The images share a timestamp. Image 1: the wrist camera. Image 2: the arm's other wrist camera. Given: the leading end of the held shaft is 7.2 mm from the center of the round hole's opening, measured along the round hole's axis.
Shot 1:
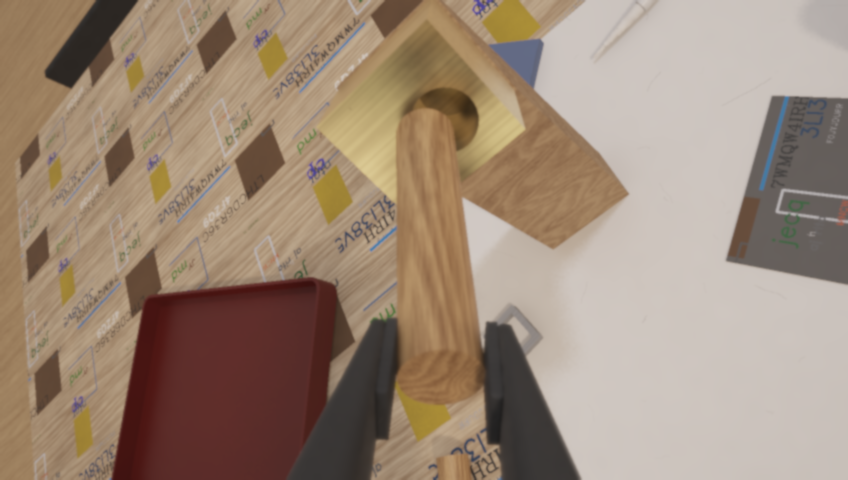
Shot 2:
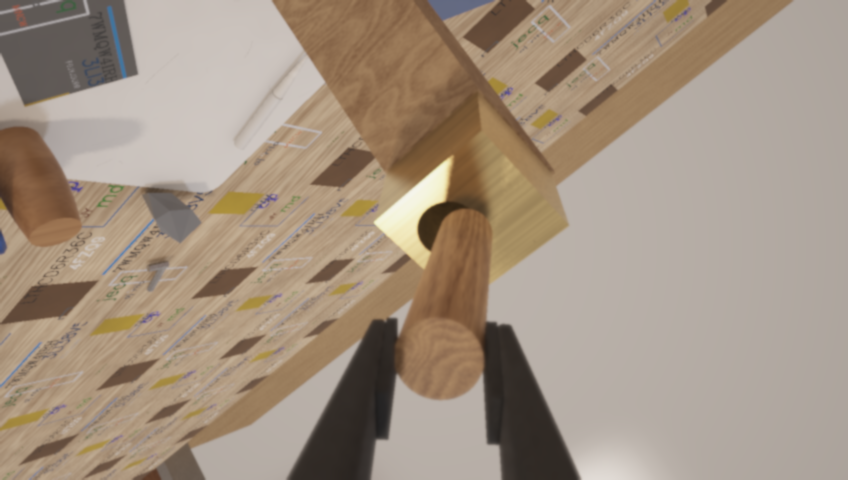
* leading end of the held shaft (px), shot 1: [424, 134]
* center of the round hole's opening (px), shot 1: [444, 121]
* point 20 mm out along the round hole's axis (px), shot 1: [443, 142]
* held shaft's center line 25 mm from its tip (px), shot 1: [428, 180]
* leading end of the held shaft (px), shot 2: [465, 234]
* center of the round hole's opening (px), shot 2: [448, 229]
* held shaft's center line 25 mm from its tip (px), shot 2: [461, 256]
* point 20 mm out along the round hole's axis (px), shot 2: [447, 258]
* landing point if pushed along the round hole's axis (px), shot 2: [465, 225]
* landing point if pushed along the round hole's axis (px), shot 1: [425, 126]
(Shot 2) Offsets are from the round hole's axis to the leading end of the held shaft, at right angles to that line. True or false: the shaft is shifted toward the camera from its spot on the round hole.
True
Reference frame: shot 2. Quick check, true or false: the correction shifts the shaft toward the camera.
False
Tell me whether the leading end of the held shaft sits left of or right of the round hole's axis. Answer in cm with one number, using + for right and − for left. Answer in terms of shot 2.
+0.62
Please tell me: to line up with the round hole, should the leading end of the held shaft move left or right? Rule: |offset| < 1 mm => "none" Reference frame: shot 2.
left
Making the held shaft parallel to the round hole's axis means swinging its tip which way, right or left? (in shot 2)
left
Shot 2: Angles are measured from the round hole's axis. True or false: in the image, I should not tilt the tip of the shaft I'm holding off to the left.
False
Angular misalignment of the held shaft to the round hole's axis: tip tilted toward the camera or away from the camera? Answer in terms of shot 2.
away
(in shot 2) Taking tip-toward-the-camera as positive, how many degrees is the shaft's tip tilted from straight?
-12 degrees
